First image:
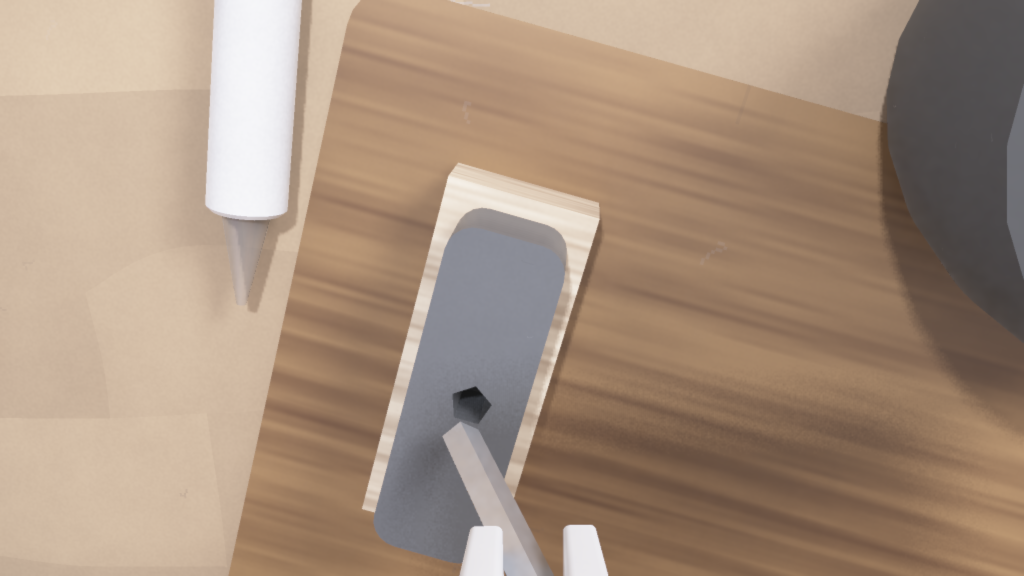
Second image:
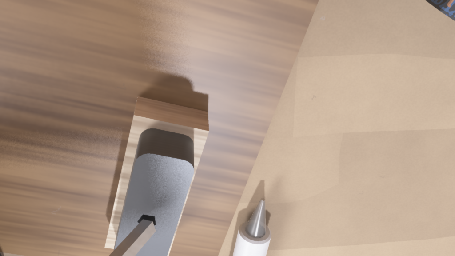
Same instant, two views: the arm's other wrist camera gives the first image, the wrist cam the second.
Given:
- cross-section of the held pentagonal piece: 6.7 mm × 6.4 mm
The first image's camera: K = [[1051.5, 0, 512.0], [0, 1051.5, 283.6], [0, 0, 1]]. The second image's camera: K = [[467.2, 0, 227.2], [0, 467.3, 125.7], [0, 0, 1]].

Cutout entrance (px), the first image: [470, 405]
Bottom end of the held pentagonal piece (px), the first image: [459, 436]
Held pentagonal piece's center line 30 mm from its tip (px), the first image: [512, 544]
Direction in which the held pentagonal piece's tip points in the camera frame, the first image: [-0.31, -0.44, 0.84]
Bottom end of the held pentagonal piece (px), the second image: [148, 226]
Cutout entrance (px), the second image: [147, 221]
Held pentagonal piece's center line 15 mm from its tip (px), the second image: [128, 248]
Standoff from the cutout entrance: 6.3 mm
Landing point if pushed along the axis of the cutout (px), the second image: [149, 214]
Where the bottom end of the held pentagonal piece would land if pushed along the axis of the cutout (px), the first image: [464, 422]
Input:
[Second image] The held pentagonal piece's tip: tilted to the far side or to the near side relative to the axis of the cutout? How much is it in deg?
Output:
Far side, 7.8 degrees
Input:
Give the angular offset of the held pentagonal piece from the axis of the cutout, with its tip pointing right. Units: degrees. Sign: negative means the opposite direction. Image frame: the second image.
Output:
23.9
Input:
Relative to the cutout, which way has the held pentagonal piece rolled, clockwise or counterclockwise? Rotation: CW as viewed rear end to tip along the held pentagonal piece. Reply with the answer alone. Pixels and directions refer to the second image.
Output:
Counterclockwise
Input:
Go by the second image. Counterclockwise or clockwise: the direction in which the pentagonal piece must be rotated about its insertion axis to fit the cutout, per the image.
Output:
clockwise
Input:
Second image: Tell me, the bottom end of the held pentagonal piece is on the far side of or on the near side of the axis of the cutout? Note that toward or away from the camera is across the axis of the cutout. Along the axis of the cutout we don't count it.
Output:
Near side
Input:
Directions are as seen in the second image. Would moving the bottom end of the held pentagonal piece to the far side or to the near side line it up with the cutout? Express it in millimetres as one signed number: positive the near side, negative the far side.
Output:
-3.6
